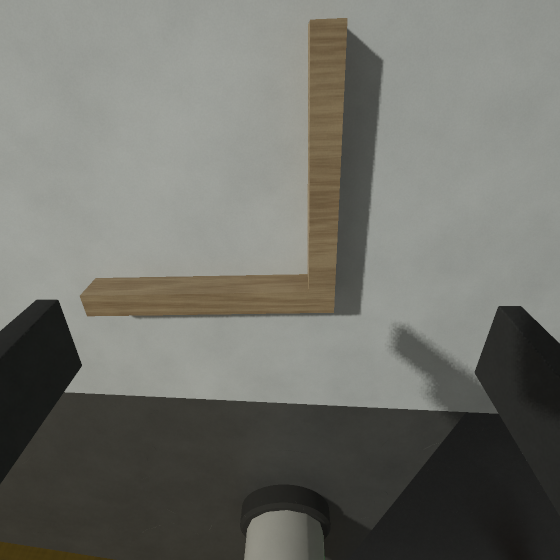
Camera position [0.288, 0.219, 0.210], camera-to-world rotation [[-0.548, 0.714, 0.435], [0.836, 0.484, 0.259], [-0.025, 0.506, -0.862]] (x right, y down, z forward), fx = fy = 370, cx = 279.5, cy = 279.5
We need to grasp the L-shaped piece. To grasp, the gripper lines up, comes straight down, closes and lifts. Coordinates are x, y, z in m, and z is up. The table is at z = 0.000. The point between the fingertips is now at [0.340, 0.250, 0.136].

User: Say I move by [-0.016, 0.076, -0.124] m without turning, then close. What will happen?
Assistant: A finger hits the L-shaped piece on the way in.

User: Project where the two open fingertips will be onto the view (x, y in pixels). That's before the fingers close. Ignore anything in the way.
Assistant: [315, 240] and [500, 242]
